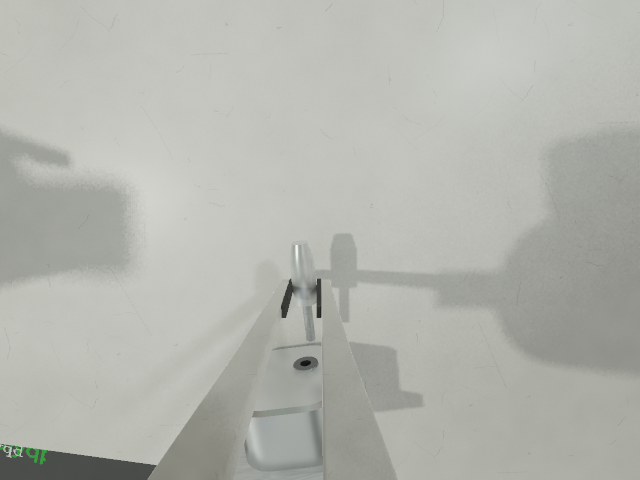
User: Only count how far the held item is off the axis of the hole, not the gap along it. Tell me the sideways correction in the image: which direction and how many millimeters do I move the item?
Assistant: Left, 3.8 mm

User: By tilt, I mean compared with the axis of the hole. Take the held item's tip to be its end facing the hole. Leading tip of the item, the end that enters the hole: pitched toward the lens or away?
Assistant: Away

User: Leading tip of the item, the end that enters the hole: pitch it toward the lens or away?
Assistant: Toward the lens
